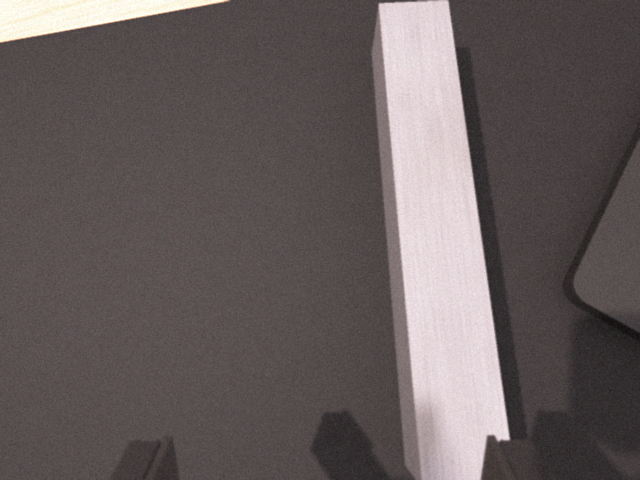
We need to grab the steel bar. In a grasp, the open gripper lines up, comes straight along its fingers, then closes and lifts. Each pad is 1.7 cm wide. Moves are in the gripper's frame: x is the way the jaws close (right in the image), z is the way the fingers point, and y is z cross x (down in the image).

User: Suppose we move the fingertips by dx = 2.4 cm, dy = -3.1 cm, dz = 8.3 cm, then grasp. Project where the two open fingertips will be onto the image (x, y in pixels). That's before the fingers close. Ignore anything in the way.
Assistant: [297, 225] and [480, 223]

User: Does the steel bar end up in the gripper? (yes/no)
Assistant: yes
